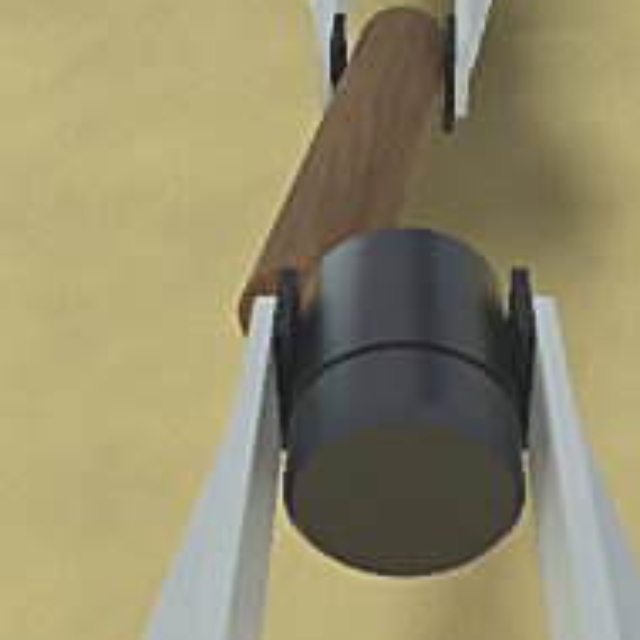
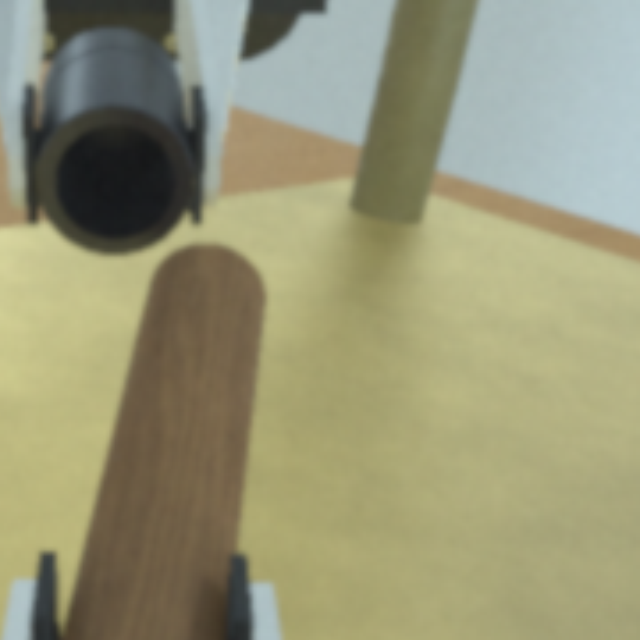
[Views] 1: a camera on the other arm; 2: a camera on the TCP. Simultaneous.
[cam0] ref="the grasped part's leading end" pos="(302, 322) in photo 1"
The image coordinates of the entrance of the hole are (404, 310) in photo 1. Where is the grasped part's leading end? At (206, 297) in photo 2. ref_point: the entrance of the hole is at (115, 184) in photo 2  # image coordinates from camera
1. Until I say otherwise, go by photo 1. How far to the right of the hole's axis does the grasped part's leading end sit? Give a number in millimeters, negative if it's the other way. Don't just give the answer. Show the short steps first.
Tip at (302, 322), hole at (404, 310)
Gap along the axis ≈ 15.7 mm
Pushed straight in, it lands at (295, 385)
Its miss has a component of 104.0 px left
Scale that way ≈ 6.73 px/mm
Offset = 104.0 / 6.73 = 15.5 mm
Final answer: -15.5

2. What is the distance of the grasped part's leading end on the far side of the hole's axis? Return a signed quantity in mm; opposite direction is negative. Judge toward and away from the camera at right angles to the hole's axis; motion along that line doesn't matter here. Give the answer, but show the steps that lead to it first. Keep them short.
Photo 1: tip at (302, 322), hole at (404, 310)
Photo 2: tip at (206, 297), hole at (115, 184)
Let g be the gap along the axis, d the offset away from photo 1's camera, and s the offset to the right in photo 1
s ≈ -15.5 mm
In photo 1 it looks -2.0 mm out along the axis: 0.6 g - 0.8 d - 0.06 s = -2.0
In photo 2 it looks 20.0 mm out along the axis: 0.43 g + 0.9 d + 0.05 s = 20.0
Solving: g = 15.8 mm, d = 15.5 mm
Final answer: 15.5

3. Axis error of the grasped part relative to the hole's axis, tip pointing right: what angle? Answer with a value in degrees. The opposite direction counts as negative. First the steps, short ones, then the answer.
Tip at (302, 322)
50 mm back along its center line: (359, 169)
If it were straight, that would be at (319, 167)
The difference has a component of 40.3 px right
At about 5.11 px/mm, that's 40.3 / 5.11 = 7.9 mm
Its rear end leans asin(7.9 / 50) = 9° that way, so its tip points left
Final answer: -9
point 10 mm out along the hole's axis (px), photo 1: (404, 271)
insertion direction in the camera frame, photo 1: [0.00, 0.62, -0.79]
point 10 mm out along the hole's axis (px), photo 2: (115, 209)
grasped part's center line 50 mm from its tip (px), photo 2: (176, 463)
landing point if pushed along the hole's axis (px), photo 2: (201, 255)

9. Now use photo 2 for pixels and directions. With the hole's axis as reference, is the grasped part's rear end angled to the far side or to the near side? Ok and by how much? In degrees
near side, 1°

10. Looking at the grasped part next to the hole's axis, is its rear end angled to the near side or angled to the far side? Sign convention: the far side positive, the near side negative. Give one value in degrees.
-1
